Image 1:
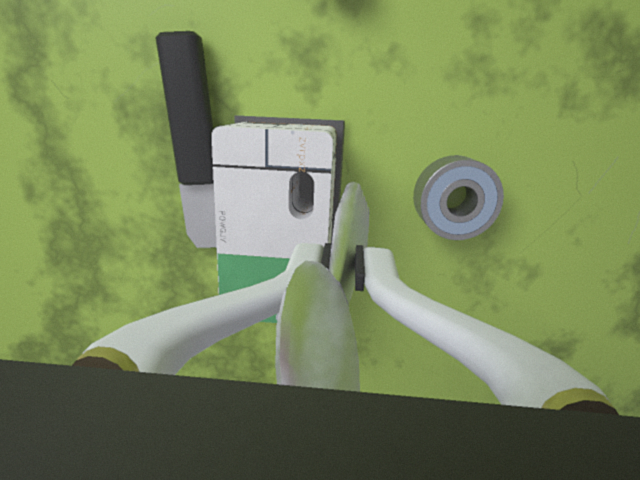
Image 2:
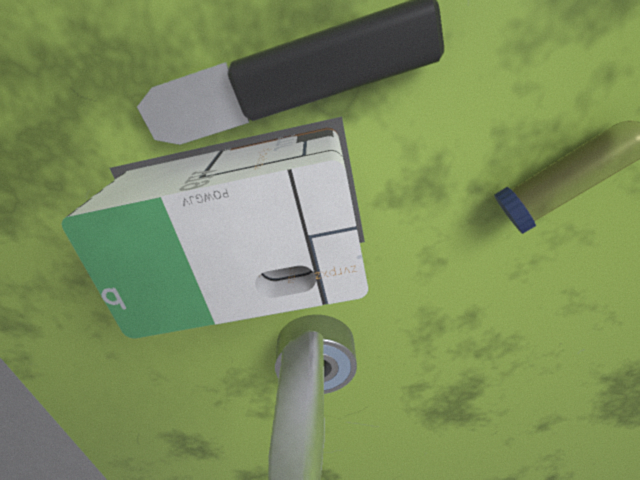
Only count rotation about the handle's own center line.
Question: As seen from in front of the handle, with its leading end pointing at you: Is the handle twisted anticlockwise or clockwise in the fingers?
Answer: clockwise
